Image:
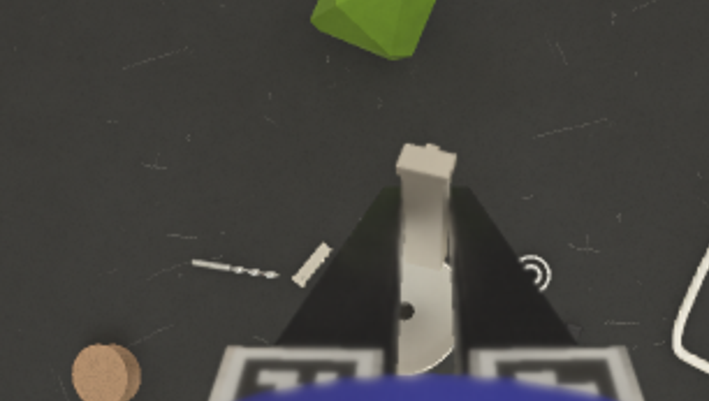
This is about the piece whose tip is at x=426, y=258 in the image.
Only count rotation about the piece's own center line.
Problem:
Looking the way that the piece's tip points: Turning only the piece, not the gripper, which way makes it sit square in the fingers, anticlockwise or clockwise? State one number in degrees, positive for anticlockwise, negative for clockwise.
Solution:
16
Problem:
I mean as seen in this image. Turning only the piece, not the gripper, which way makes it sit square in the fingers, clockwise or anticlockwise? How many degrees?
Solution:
16 degrees anticlockwise
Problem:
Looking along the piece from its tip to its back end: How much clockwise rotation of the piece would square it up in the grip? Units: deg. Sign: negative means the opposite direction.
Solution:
16
